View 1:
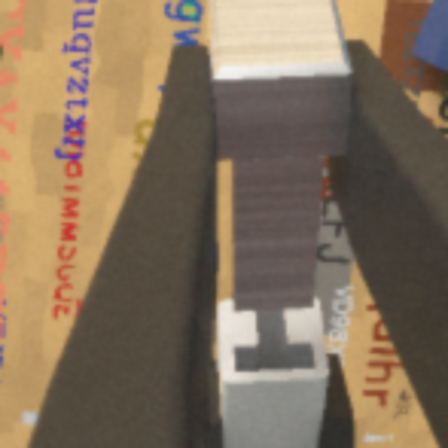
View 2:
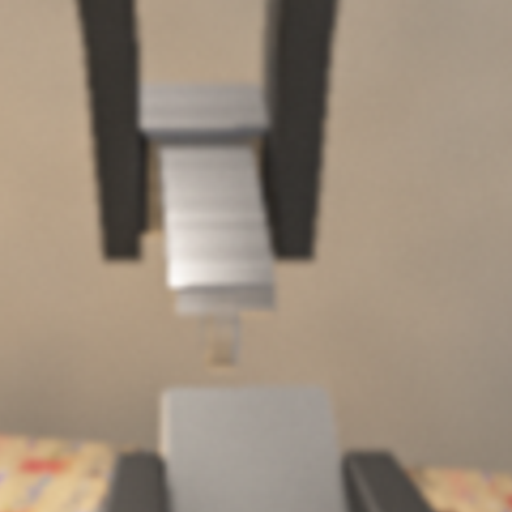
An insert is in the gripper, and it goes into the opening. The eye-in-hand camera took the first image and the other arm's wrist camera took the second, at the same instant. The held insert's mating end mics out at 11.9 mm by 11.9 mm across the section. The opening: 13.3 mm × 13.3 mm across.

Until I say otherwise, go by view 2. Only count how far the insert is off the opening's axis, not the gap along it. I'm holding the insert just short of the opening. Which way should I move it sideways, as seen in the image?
Right.

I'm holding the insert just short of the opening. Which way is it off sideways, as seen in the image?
Left.

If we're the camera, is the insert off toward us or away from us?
toward us

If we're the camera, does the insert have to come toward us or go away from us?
away from us
